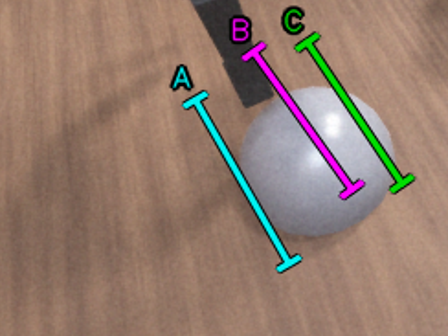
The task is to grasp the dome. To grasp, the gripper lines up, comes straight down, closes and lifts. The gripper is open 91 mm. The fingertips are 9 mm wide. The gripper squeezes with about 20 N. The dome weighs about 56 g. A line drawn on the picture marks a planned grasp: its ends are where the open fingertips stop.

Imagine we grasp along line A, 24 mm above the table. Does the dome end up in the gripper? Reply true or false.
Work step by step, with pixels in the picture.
Open fingertips: (195, 99) and (288, 263)
Way in: clear.
Between the pads: nothing. They close 2 mm to the side of it.
Answer: false
